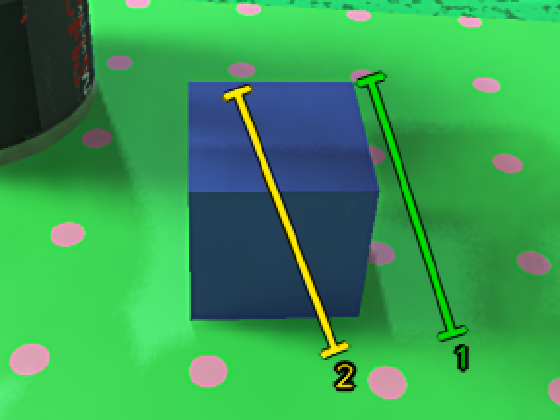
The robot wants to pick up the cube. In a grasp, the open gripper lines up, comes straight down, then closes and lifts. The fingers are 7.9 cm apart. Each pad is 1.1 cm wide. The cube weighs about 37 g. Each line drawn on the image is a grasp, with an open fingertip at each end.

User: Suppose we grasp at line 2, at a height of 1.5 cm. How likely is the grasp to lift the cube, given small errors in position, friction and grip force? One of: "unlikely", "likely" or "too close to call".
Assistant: likely
